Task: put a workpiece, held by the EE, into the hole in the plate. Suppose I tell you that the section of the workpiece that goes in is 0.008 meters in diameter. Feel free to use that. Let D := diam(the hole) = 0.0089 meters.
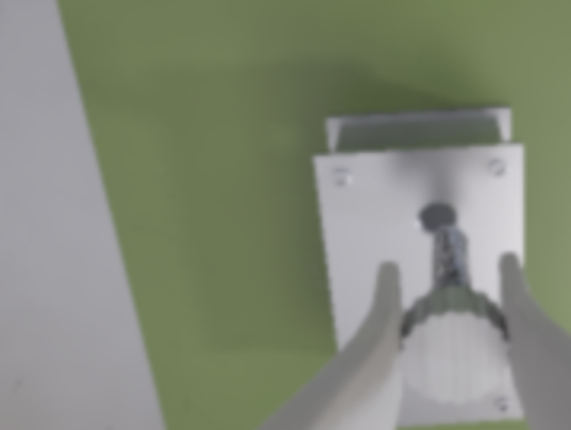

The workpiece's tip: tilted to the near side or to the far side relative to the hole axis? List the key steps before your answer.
Tip at (450, 240)
30 mm back along its center line: (453, 327)
If it were straight, that would be at (457, 332)
The difference has a component of 5.4 px to the near side
At about 4.44 px/mm, that's 5.4 / 4.44 = 1.2 mm
Its tail end leans asin(1.2 / 30) = 2° that way, so its tip points to the far side
Answer: Far side
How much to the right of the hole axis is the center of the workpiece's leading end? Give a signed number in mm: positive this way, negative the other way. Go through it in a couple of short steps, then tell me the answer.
Tip at (450, 240), hole at (437, 220)
Gap along the axis ≈ 7.4 mm
Pushed straight in, it lands at (449, 222)
Its miss has a component of 11.1 px right
Scale that way ≈ 4.32 px/mm
Offset = 11.1 / 4.32 = 2.6 mm
Answer: 2.6
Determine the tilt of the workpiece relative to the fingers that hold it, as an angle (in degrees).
9
